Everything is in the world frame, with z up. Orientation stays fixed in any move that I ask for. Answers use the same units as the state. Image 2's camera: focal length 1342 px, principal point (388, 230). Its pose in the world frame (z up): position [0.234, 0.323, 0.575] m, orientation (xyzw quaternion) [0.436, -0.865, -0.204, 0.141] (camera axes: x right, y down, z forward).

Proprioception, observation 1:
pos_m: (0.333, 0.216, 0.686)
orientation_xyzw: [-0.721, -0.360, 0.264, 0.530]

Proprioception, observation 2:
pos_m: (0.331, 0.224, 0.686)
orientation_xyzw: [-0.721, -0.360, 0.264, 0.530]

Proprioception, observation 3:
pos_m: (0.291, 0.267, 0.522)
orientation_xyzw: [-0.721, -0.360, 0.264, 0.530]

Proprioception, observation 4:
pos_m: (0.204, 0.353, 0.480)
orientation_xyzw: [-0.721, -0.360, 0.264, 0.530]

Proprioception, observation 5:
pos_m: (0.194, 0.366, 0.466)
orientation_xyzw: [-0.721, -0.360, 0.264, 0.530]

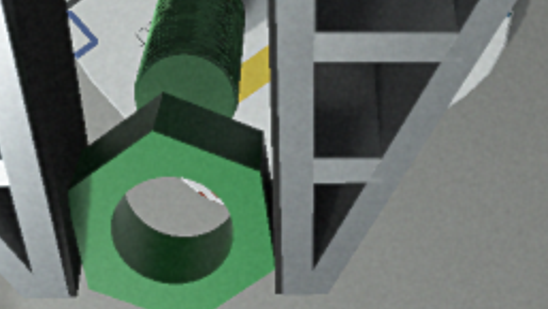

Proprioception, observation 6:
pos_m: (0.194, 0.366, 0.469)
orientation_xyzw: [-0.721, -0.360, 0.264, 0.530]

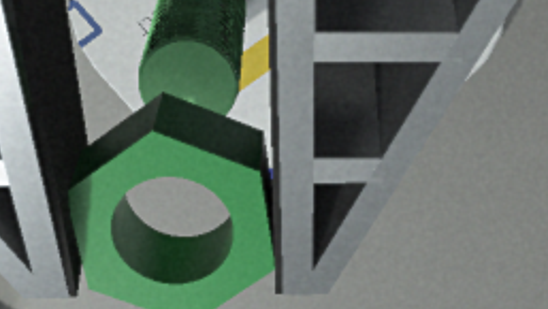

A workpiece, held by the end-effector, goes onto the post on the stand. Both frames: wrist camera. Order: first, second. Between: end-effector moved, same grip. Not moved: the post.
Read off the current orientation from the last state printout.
[-0.721, -0.360, 0.264, 0.530]
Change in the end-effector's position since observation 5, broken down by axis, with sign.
(0.000, 0.000, 0.003)
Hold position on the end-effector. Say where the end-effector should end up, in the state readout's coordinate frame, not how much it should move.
(0.194, 0.366, 0.469)
